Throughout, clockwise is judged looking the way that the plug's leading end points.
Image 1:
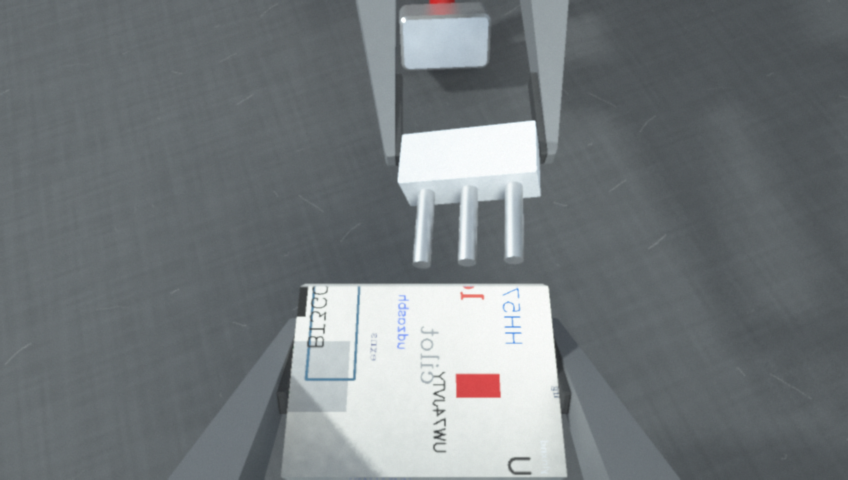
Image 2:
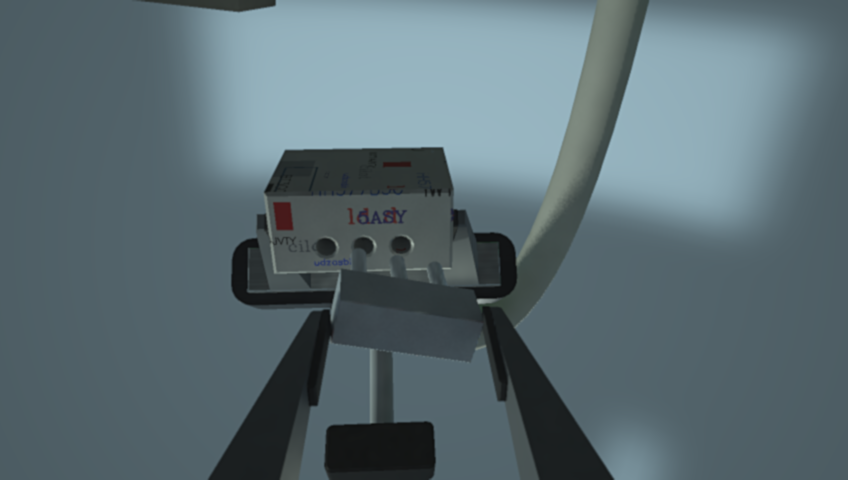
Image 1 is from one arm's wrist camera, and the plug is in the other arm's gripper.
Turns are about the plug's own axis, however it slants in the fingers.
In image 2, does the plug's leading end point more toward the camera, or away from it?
away
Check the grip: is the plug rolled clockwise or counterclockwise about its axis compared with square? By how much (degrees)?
clockwise, 14 degrees
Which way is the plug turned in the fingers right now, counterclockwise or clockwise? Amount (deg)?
clockwise, 14 degrees
